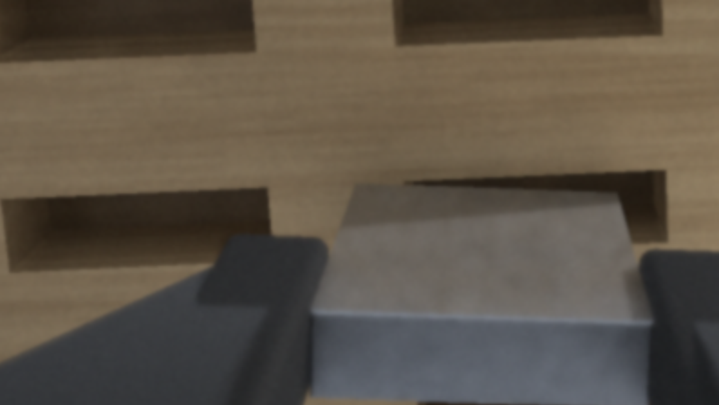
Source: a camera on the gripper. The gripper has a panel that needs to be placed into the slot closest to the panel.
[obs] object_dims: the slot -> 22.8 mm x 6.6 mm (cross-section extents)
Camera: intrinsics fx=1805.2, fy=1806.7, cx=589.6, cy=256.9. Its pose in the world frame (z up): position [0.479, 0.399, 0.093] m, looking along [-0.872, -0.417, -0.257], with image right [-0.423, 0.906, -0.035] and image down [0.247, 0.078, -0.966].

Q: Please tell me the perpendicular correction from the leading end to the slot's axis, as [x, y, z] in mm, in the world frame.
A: [-2.1, 3.9, -0.1]
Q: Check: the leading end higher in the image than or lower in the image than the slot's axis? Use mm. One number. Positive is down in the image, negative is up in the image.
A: 0.1
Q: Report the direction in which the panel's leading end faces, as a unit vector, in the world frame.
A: [-0.88, -0.47, 0.00]
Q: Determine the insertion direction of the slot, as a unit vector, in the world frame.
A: [-0.88, -0.47, 0.00]
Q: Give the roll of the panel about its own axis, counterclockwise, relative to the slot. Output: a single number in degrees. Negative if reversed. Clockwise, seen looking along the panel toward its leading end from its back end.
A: -5
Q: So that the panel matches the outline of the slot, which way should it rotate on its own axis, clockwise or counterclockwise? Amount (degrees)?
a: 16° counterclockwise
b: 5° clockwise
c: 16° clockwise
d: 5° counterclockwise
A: d
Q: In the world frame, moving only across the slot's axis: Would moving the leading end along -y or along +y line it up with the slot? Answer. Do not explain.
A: +y
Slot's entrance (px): (536, 212)
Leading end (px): (485, 221)
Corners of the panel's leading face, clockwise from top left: (355, 182), (616, 192), (613, 259), (354, 250)
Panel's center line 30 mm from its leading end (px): (482, 323)
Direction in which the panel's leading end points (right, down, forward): [-0.05, -0.25, 0.97]
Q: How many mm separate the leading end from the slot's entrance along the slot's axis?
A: Unclear when looking along the axis: about 0 to 12 mm. A side view would settle it.
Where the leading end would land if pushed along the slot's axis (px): (485, 213)
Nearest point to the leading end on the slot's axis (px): (537, 220)
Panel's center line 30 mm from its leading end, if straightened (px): (482, 323)
